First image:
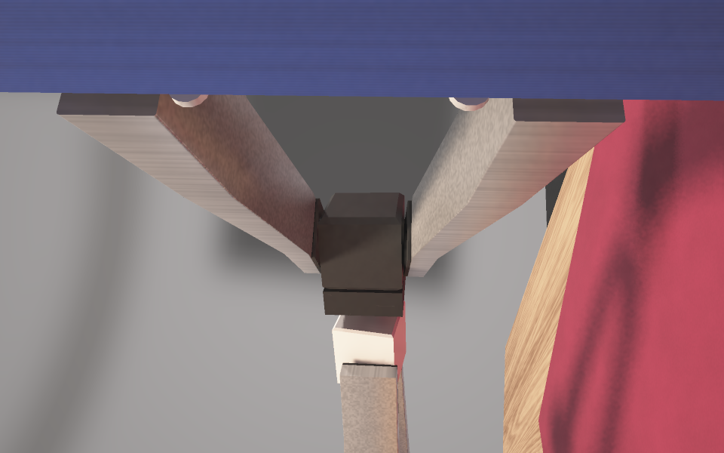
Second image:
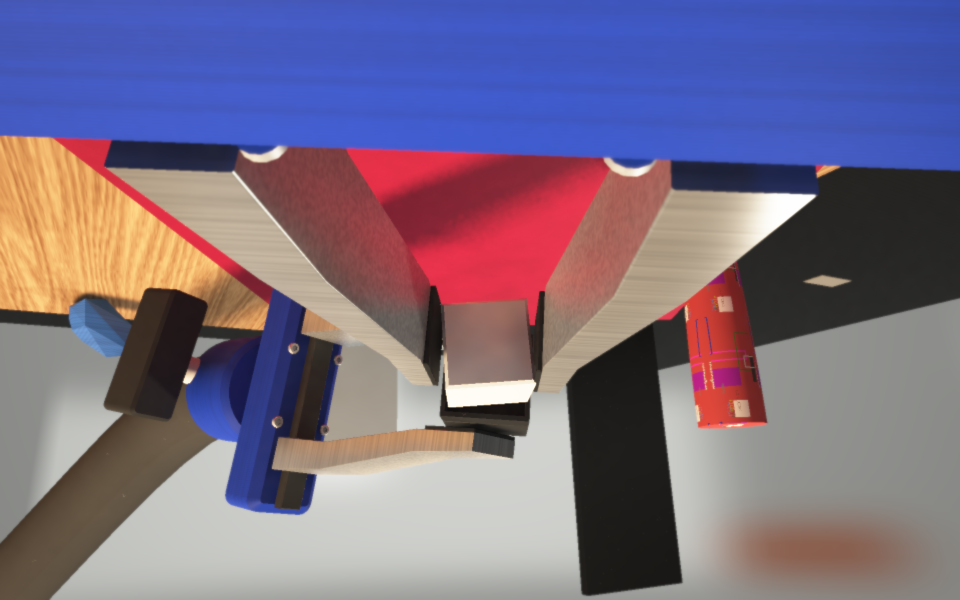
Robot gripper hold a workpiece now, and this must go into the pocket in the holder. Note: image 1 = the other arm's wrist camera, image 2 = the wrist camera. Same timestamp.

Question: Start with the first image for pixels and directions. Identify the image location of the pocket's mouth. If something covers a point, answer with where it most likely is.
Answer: (367, 295)

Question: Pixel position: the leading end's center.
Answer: (369, 313)

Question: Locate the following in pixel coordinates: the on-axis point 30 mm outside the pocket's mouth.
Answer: (371, 359)

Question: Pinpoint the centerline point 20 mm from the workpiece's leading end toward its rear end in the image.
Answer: (372, 353)

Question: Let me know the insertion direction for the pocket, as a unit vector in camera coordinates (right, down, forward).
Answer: [-0.05, -0.92, -0.39]

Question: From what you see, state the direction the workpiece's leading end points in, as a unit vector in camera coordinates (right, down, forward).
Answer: [-0.06, -0.90, -0.44]

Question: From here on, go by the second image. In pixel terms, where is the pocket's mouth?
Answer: (487, 374)

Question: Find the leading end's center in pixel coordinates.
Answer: (484, 366)

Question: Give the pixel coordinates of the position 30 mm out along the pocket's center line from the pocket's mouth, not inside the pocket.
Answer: (484, 348)

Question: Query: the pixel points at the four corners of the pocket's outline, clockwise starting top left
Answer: (451, 334), (528, 338), (524, 416), (444, 411)

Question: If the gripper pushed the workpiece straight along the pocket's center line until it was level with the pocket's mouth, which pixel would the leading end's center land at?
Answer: (485, 372)

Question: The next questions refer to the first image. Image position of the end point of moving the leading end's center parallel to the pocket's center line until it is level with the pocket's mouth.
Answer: (368, 295)

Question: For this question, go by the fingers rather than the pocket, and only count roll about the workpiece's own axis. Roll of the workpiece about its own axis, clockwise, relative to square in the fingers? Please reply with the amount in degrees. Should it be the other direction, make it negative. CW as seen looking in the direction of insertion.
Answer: -8

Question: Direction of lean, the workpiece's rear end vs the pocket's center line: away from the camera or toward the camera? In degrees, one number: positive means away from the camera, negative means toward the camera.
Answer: 3

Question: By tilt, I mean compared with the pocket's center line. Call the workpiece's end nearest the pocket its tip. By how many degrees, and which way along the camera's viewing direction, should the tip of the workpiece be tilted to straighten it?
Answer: 3° away from the camera

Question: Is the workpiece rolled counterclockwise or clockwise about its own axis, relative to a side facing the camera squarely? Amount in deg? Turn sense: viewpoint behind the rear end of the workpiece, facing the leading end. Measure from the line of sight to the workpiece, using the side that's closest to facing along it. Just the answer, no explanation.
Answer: Counterclockwise, 16°

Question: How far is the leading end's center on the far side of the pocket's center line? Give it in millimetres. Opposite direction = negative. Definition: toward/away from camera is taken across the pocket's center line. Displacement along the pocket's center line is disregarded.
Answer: -1

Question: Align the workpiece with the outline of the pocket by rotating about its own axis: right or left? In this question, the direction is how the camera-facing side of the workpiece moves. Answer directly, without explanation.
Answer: Right
